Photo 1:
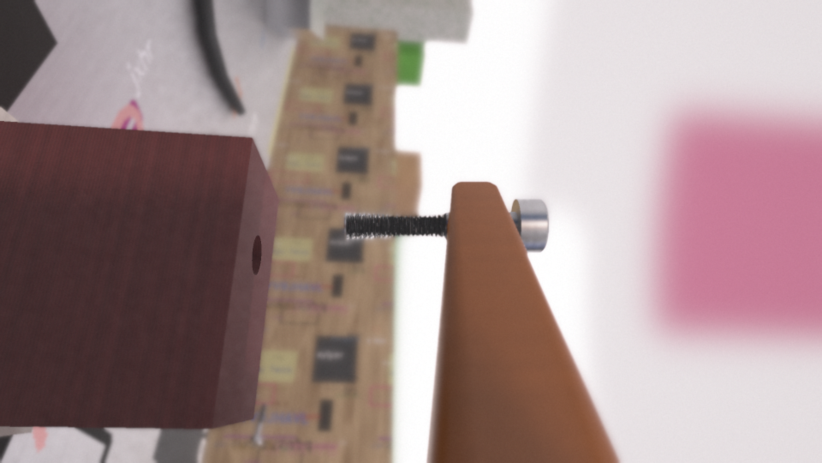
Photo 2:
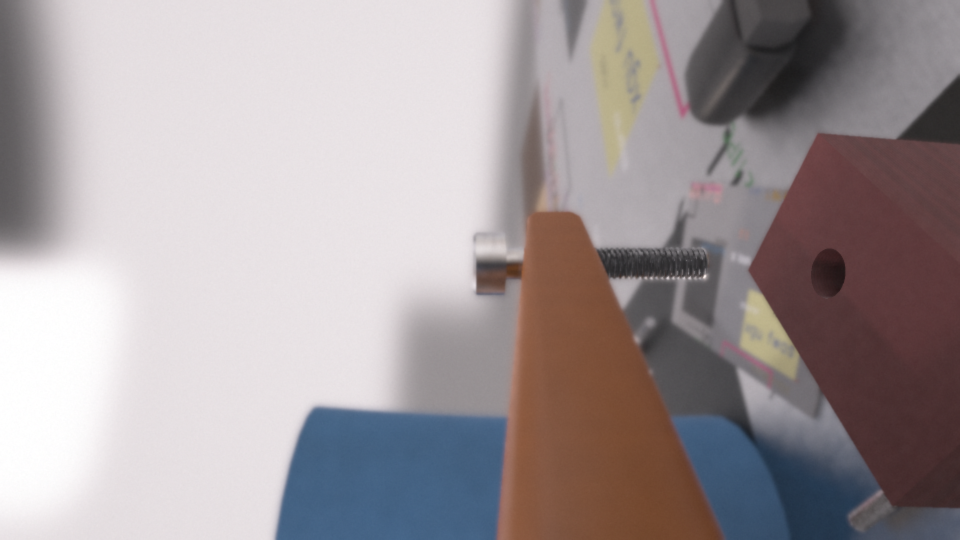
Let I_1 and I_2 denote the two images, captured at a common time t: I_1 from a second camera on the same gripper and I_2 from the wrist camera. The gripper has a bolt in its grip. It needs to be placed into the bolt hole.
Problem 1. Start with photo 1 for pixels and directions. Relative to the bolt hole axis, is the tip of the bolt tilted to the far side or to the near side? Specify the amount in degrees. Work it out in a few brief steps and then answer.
If it were straight, the bolt would be seen about 87° from end-on
It's seen about 82° from end-on
Its rear end leans 87 - 82 = 5° to the near side, so its tip points to the far side
Answer: Far side, 5 degrees

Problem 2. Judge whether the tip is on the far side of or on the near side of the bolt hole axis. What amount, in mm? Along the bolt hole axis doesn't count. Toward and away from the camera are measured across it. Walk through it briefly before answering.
Photo 1: tip at (345, 225), bolt hole at (256, 255)
Photo 2: tip at (703, 263), bolt hole at (827, 273)
Let g be the gap along the axis, d the offset away from photo 1's camera, and s the offset downward in photo 1
s ≈ -4.6 mm
In photo 1 it looks 11.3 mm out along the axis: 0.98 g + 0.22 d + 0.01 s = 11.3
In photo 2 it looks -0.2 mm across the axis (down is positive): -0.94 d + 0.35 s = -0.2
Solving: g = 11.9 mm, d = -1.5 mm
Answer: Near side, 1.5 mm

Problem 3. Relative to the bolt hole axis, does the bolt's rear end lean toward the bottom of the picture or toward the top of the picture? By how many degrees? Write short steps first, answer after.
Tip at (345, 225)
20 mm back along its center line: (491, 225)
If it were straight, that would be at (488, 233)
The difference has a component of 6.7 px toward the top of the picture
At about 7.2 px/mm, that's 6.7 / 7.2 = 0.9 mm
Its rear end leans asin(0.9 / 20) = 3° that way, so its tip points toward the bottom of the picture
Answer: Up, 3 degrees

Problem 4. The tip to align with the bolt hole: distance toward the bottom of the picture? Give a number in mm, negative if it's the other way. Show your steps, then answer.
Tip at (345, 225), bolt hole at (256, 255)
Gap along the axis ≈ 12.0 mm
Pushed straight in, it lands at (256, 221)
Its miss has a component of 33.4 px toward the top of the picture
Scale that way ≈ 7.34 px/mm
Offset = 33.4 / 7.34 = 4.6 mm
Answer: 4.6

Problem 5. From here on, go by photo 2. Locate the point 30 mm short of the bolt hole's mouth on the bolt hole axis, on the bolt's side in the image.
(560, 256)

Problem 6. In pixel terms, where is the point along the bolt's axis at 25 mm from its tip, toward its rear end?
(490, 263)

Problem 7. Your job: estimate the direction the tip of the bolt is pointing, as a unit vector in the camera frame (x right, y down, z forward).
[1.00, 0.00, 0.00]

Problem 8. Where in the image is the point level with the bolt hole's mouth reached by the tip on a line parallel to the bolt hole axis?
(800, 269)
